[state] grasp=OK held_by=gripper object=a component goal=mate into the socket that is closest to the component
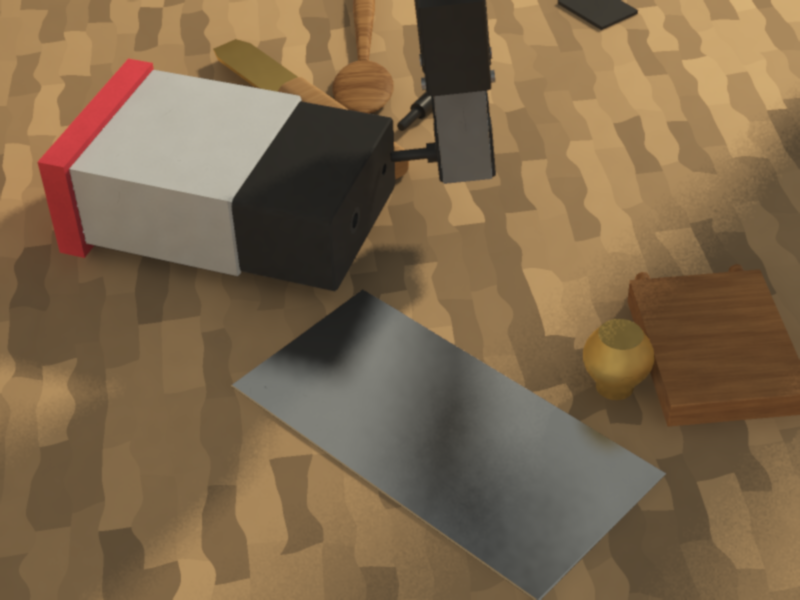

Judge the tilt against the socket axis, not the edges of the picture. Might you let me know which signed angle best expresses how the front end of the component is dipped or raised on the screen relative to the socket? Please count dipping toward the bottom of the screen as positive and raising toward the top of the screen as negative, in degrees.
+17°

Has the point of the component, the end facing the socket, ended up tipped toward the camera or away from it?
Toward the camera

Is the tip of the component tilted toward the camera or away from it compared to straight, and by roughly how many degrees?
Toward the camera, 13°
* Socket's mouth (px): (384, 169)
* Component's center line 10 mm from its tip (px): (416, 154)
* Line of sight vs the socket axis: 74 deg
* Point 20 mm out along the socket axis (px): (432, 178)
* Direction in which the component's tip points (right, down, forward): [-0.99, 0.10, 0.06]
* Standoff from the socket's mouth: 3 mm
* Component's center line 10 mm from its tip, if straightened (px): (414, 161)
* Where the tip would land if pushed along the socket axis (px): (383, 155)
